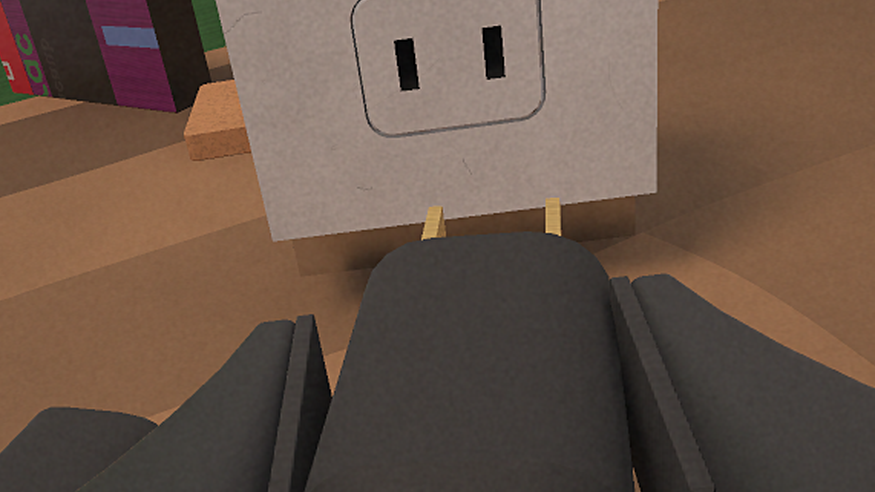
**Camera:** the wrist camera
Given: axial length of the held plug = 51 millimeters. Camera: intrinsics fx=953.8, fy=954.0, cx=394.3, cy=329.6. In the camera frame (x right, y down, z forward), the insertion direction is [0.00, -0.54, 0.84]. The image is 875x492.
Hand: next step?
Swing the held plug's rear end 7.5° to the right, pivoting on its leading end. Move the held plug 0.0019 m to the left and 0.0062 m nearer to the camera. Then guide it straight in.

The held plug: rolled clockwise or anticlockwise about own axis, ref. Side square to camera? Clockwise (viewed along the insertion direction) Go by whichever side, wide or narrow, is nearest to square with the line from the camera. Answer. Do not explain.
anticlockwise
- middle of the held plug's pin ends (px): (495, 226)
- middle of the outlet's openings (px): (450, 59)
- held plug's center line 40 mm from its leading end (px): (473, 468)
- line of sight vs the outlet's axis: 17.1°
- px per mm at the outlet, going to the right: 6.9
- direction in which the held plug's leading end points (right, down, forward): [0.13, -0.55, 0.82]
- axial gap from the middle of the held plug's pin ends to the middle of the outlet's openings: 0.0428 m
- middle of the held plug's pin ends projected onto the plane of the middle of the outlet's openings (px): (470, 97)
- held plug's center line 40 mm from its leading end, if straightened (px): (542, 464)
